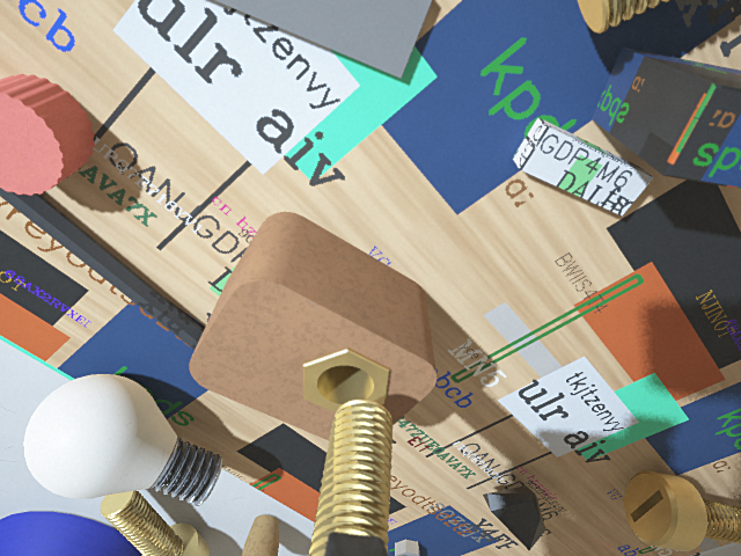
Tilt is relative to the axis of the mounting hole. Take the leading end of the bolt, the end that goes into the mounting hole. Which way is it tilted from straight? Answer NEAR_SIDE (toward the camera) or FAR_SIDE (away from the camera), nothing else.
FAR_SIDE

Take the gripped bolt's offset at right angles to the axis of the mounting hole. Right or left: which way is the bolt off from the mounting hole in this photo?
It's off to the right.

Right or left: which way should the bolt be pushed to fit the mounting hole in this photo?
It should be pushed to the left.

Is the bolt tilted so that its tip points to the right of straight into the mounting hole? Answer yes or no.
yes

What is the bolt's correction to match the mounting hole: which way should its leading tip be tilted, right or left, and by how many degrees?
Left, 3 degrees

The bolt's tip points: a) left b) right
b
